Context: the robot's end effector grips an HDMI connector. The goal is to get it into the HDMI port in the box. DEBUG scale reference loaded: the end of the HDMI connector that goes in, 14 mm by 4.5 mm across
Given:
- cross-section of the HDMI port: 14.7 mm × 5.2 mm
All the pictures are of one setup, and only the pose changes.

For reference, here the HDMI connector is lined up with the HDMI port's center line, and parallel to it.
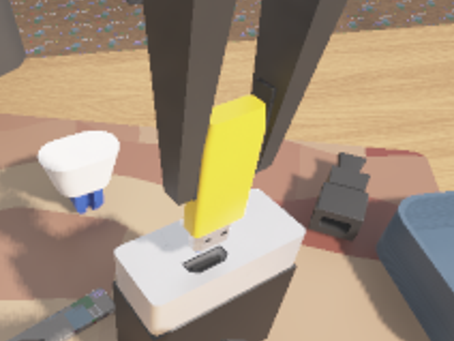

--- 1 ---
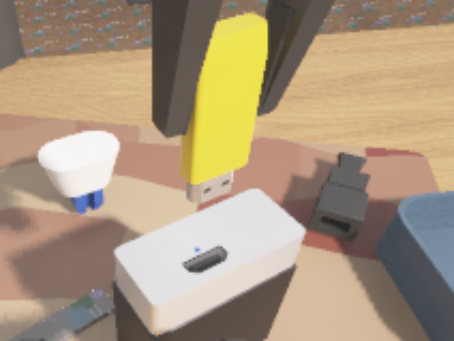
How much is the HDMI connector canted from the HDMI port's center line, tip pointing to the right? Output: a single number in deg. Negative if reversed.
+2
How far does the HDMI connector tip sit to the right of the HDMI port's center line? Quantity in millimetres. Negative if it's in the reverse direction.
-2.2
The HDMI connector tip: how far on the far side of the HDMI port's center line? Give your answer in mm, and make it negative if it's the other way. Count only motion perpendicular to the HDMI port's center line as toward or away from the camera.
+2.2
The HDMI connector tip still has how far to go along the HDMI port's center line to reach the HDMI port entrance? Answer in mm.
26.8 mm
